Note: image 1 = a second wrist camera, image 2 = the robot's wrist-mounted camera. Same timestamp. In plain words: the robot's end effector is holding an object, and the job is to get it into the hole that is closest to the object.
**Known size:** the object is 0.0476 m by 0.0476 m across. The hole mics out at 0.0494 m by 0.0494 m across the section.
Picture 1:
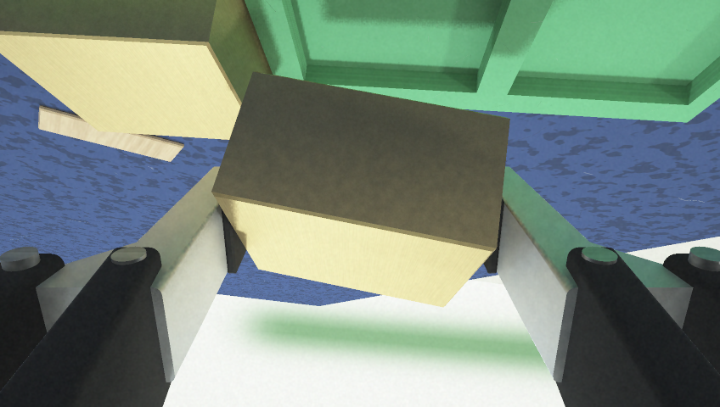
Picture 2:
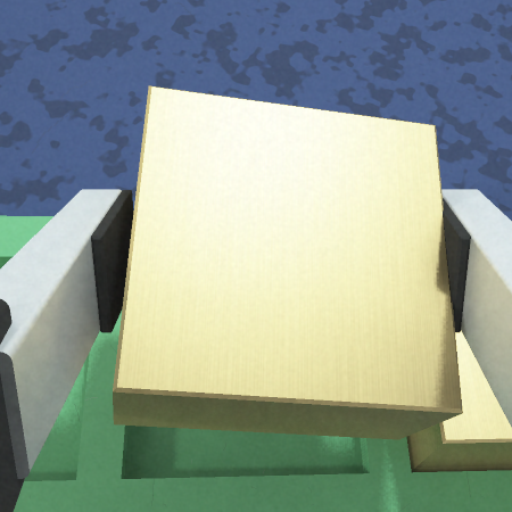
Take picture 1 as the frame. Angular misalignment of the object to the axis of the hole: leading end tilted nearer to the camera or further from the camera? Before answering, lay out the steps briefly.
Leading end at (373, 153)
20 mm back along its center line: (355, 236)
If it were straight, that would be at (366, 240)
The difference has a component of 2.2 px nearer to the camera
At about 1.01 px/mm, that's 2.2 / 1.01 = 2.2 mm
Its back end leans asin(2.2 / 20) = 6° that way, so its leading end points further from the camera
Final answer: further

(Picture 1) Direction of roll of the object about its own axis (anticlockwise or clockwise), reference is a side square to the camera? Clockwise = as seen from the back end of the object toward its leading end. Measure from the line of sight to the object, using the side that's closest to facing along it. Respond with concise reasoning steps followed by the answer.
Across its leading end, its midline runs from (273, 134) to (476, 173)
Square to the camera, that would run from (272, 131) to (475, 175)
So it's rolled about 3° anticlockwise
Final answer: anticlockwise

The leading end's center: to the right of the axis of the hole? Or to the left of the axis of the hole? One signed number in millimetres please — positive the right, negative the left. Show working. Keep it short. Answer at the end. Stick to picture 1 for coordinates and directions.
Leading end at (373, 153), hole at (391, 37)
Gap along the axis ≈ 30.3 mm
Pushed straight in, it lands at (383, 36)
Its miss has a component of 7.9 px to the left
Scale that way ≈ 4.15 px/mm
Offset = 7.9 / 4.15 = 1.9 mm
Final answer: -1.9

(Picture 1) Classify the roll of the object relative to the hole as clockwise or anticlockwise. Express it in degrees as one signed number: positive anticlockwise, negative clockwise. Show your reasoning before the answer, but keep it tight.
Across its leading end, its midline runs from (273, 134) to (476, 173)
Matched to the hole, that would run from (273, 136) to (477, 171)
So it's rolled about 3° clockwise
Final answer: -3

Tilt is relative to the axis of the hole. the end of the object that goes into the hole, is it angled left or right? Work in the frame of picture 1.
right

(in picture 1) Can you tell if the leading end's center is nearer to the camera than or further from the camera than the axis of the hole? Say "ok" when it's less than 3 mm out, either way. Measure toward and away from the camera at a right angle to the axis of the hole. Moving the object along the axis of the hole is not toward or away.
ok
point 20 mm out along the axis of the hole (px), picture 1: (385, 112)
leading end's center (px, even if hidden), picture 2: (264, 296)
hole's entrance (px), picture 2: (245, 358)
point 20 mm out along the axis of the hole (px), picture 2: (250, 320)
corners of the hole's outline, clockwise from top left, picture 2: (136, 257), (347, 259), (370, 473), (121, 479)
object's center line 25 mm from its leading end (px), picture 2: (296, 240)
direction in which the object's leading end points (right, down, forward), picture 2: [-0.20, 0.41, 0.89]
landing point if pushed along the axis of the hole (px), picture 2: (254, 358)

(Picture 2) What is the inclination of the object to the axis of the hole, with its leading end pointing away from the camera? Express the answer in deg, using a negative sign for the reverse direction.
5

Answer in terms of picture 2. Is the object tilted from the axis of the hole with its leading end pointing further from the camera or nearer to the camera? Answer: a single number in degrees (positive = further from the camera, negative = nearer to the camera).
5

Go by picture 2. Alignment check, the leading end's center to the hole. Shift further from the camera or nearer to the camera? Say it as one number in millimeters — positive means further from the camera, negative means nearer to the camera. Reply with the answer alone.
-0.3

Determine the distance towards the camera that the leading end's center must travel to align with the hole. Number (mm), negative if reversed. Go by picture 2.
0.3
